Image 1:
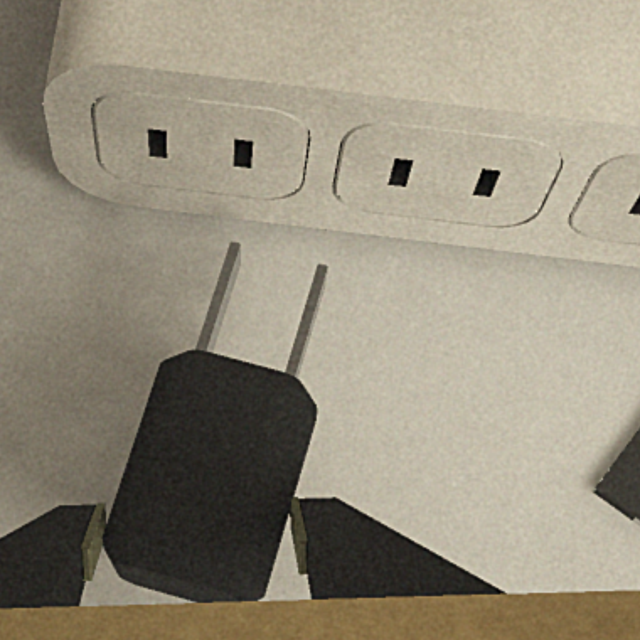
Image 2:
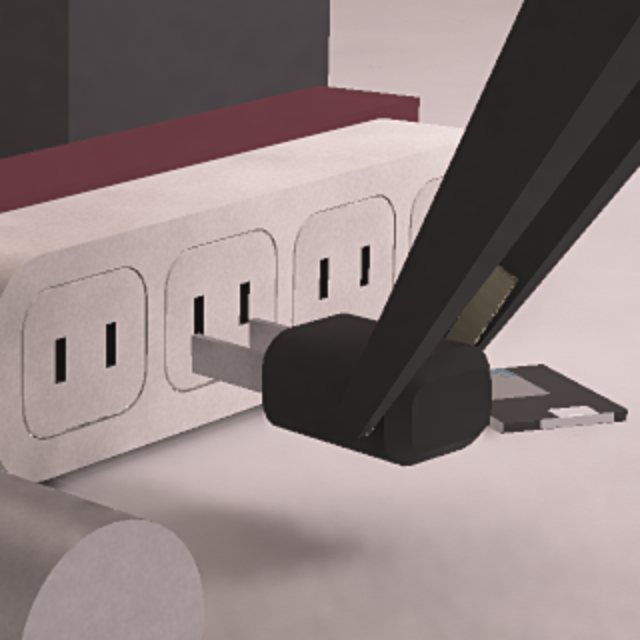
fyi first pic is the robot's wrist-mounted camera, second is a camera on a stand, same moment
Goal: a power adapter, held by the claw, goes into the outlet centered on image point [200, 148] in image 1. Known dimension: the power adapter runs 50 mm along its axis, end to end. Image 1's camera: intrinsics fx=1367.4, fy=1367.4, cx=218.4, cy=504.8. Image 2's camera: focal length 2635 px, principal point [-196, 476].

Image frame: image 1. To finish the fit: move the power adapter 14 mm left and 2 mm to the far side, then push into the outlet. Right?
No. Tilt the power adapter's back end 9.3° right, pivoting on its leading end. Roll it 2.1° clockwise, as seen from its back end. Then make that move, and guide it straight in.
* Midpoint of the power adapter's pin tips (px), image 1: [279, 262]
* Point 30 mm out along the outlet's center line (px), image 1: [173, 334]
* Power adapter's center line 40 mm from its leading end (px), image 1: [198, 520]
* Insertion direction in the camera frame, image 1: [0.12, -0.95, 0.29]
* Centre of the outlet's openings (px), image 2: [85, 352]
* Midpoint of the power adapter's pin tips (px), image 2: [222, 344]
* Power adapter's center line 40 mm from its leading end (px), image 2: [403, 395]
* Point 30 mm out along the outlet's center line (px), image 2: [231, 384]
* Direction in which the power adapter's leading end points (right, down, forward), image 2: [-0.56, -0.23, 0.79]
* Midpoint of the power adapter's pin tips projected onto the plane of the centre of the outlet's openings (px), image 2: [139, 327]
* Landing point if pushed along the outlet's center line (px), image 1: [292, 154]
